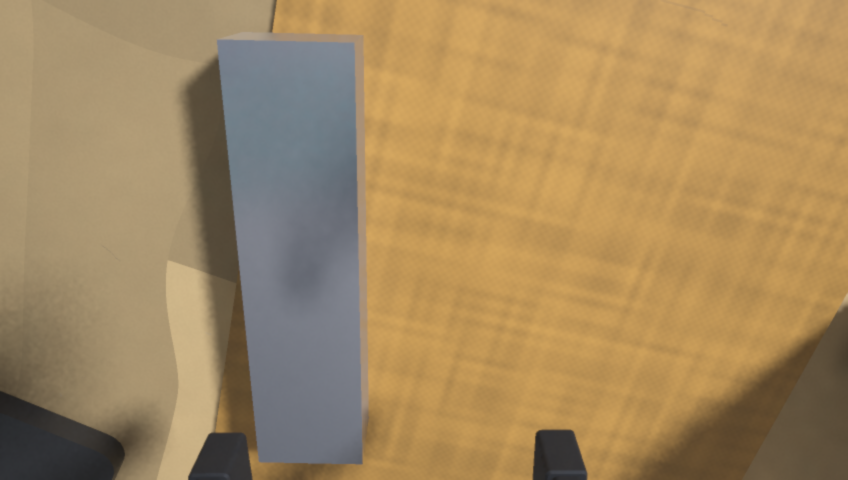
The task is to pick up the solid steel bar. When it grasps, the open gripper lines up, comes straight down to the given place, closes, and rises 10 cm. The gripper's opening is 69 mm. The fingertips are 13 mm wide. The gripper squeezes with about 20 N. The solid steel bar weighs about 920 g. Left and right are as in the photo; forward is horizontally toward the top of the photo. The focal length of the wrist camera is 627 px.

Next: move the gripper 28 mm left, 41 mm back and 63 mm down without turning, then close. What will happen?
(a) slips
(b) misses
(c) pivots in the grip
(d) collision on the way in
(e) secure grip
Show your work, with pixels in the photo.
Open fingertips: [230, 424] and [421, 422]
Their height above the table: 9 mm
Way in: clear.
The fingers overlap it by 15 mm from their tips.
Width at the pads: 35 mm
Once gripped, the pads press on it head-on.
Weight: about 920 g
Center of mass: [307, 264], 66 mm horizontally from the middle of where it's gripped
That's more twist than the pads can resist.
Answer: c

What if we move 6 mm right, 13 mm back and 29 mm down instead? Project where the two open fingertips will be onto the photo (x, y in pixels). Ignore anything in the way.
[299, 422] and [534, 420]

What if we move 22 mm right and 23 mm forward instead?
[336, 378] and [637, 376]

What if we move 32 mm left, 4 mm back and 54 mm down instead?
[195, 349] and [406, 347]
